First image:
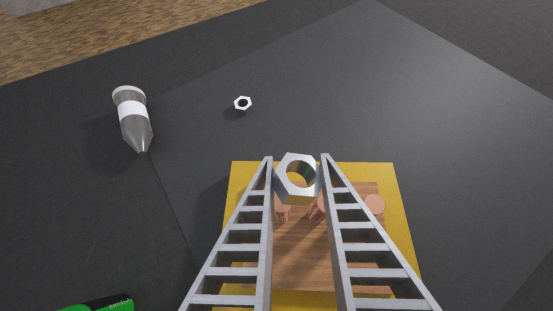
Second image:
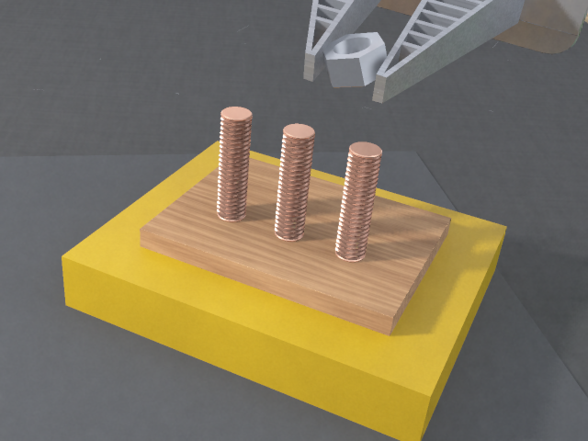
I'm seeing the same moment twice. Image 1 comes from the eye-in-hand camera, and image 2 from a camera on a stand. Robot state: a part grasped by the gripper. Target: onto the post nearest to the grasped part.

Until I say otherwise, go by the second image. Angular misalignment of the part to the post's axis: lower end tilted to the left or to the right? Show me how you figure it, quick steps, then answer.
Lower end at [358, 73]
10 mm back along its center line: [352, 46]
If it were straight, that would be at [362, 45]
The difference has a component of 9.4 px to the left
At about 3.07 px/mm, that's 9.4 / 3.07 = 3.1 mm
Its rear end leans asin(3.1 / 10) = 18° that way, so its lower end points to the right
Answer: right

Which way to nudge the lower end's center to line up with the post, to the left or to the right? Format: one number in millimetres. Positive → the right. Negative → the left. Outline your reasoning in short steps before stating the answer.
Lower end at [358, 73], post at [365, 148]
Gap along the axis ≈ 27.0 mm
Pushed straight on, it lands at [348, 146]
Its miss has a component of 17.7 px to the left
Scale that way ≈ 2.86 px/mm
Offset = 17.7 / 2.86 = 6.2 mm
Answer: 6.2
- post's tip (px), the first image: [281, 201]
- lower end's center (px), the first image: [293, 184]
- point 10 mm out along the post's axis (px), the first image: [280, 197]
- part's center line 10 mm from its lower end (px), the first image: [301, 173]
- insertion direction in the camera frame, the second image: [-0.08, 0.85, 0.52]
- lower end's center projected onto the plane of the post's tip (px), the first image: [291, 198]
